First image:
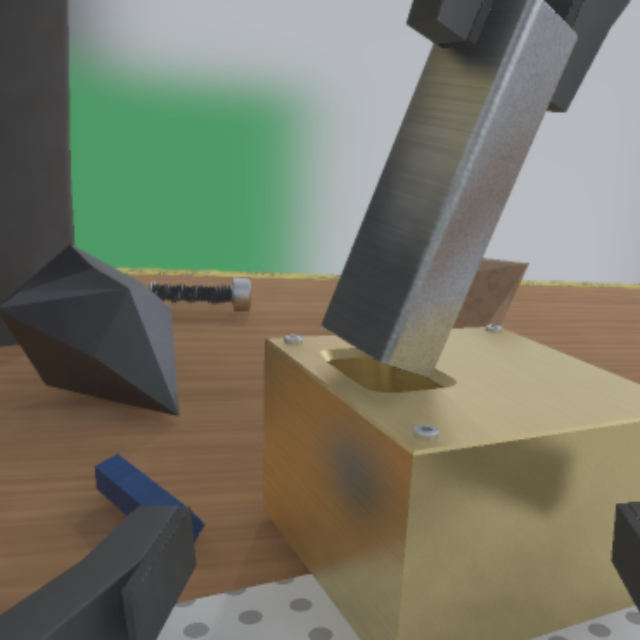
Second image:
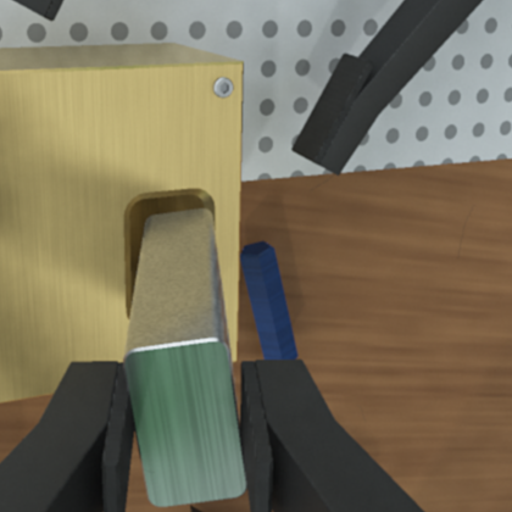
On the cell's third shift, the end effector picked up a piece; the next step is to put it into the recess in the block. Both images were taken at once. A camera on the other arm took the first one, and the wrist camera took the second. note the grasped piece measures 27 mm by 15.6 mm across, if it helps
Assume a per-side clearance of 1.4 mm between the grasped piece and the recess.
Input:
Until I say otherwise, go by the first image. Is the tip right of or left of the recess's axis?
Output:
Left

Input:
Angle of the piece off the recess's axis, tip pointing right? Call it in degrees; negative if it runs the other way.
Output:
-18.7

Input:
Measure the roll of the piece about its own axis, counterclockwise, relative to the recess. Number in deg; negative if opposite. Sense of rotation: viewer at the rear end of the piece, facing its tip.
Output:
7.9

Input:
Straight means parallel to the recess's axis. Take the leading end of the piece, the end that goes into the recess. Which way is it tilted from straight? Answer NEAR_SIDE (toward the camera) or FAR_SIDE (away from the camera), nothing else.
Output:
NEAR_SIDE

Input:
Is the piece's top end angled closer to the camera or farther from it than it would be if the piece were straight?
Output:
It's angled farther from the camera.

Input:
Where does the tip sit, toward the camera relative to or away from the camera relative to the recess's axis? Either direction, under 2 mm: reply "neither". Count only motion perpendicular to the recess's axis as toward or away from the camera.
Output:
neither

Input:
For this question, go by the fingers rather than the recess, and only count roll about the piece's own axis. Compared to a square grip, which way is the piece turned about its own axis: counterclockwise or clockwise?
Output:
Counterclockwise
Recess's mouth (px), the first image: x=384, y=367
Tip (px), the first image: x=374, y=351
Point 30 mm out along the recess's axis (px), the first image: x=394, y=232
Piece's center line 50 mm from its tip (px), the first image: x=463, y=136
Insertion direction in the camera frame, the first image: [-0.08, 0.94, 0.34]
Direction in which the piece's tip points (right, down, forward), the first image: [-0.39, 0.90, 0.17]
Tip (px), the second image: x=186, y=266
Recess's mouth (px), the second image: x=170, y=259
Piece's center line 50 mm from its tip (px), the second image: x=186, y=355
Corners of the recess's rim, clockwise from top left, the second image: x=131, y=202, x=207, y=195, x=206, y=312, x=134, y=323
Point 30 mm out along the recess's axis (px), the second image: x=219, y=305
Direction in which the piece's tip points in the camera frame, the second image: [-0.02, -0.30, 0.95]
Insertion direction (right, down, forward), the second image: [-0.37, -0.31, 0.88]
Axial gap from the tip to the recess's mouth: 3.6 mm
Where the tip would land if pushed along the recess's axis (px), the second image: x=180, y=261
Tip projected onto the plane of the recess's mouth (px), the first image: x=373, y=367
